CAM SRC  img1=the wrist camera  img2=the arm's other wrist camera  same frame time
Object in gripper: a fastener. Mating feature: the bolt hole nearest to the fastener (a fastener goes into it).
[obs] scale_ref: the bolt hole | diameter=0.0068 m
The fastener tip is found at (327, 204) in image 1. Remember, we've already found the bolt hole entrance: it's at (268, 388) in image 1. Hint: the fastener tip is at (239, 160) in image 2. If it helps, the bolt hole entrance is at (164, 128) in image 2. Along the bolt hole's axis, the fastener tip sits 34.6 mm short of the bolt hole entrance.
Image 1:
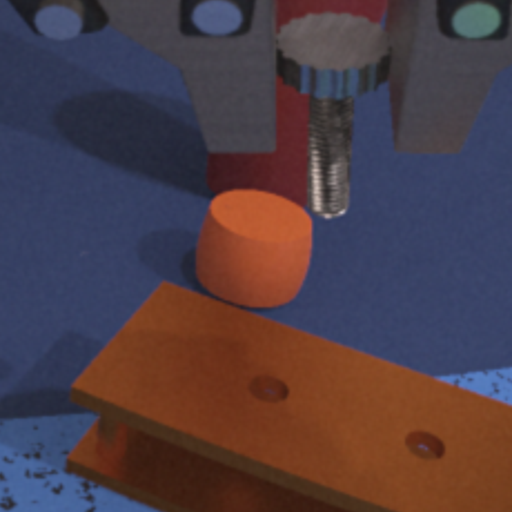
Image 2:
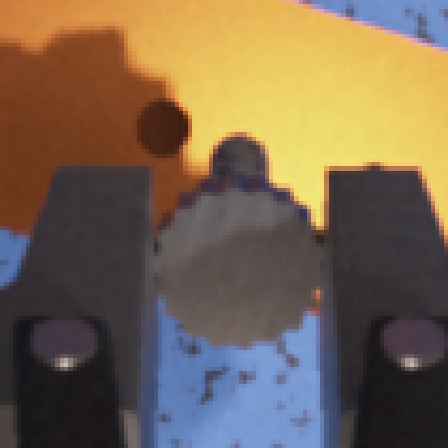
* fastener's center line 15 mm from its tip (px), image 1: (330, 117)
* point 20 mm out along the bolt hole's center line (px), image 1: (294, 287)
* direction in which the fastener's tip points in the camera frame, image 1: [0.00, 0.71, 0.71]
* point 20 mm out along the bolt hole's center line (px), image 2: (195, 144)
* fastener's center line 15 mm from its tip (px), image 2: (239, 217)
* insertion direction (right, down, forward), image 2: [-0.21, -0.15, 0.97]
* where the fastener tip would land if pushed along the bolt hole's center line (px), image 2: (177, 128)
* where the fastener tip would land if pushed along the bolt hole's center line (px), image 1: (278, 390)

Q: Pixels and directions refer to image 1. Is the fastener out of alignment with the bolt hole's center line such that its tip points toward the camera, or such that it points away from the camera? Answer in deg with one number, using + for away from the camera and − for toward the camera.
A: 15
